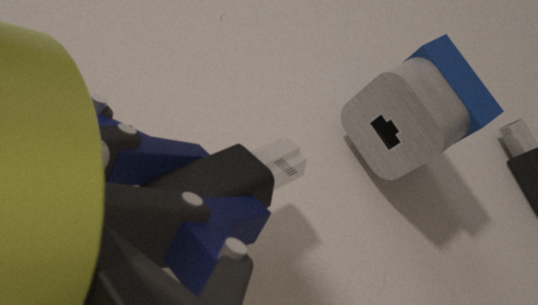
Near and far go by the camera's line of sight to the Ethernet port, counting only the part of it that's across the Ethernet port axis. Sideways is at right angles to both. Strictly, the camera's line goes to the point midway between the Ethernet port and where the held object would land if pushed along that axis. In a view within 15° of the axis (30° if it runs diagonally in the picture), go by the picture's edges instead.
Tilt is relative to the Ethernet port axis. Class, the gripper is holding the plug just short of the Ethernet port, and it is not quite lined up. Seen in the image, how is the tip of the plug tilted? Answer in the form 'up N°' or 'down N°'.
down 4°
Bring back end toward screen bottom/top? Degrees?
Toward screen bottom, 4°
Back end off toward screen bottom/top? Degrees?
Toward screen top, 4°
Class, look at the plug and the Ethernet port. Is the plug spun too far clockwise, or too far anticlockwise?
anticlockwise
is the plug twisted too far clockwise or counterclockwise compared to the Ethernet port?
counterclockwise
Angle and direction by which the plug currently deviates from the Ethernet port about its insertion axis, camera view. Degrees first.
30° counterclockwise
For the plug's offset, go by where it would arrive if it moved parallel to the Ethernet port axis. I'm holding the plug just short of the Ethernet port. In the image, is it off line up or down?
up
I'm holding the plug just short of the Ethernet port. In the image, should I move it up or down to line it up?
down
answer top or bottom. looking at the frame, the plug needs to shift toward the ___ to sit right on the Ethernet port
bottom
